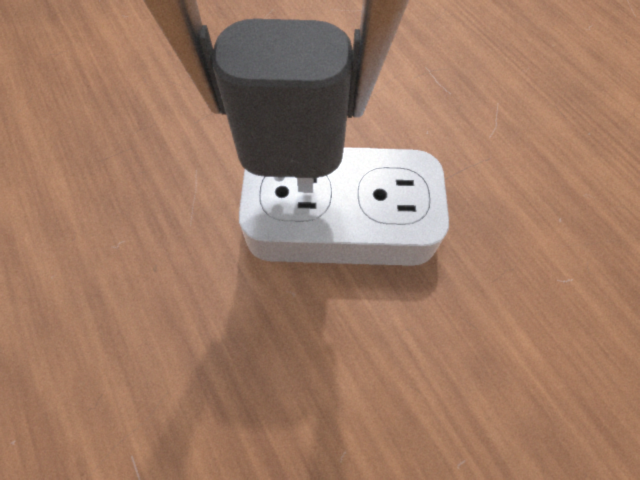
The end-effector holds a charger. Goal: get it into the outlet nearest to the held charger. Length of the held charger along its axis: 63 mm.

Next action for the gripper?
It's lined up and straight, so slide it straight in.

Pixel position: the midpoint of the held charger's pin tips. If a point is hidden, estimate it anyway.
(293, 177)

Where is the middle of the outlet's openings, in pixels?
(295, 192)

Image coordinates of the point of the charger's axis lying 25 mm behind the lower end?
(290, 138)

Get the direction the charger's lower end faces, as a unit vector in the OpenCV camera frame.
[-0.01, 0.43, 0.90]

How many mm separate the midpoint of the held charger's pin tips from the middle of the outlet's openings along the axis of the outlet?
11 mm

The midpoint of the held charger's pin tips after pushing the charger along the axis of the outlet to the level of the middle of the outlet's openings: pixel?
(295, 191)
